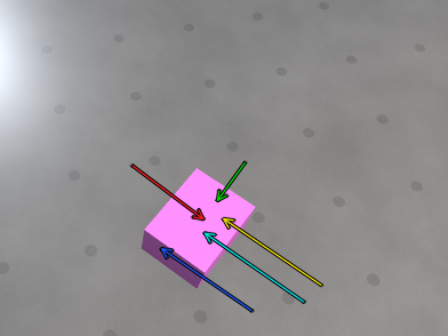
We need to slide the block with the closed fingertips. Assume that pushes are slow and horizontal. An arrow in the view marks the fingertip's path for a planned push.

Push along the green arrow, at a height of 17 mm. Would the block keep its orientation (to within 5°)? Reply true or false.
true
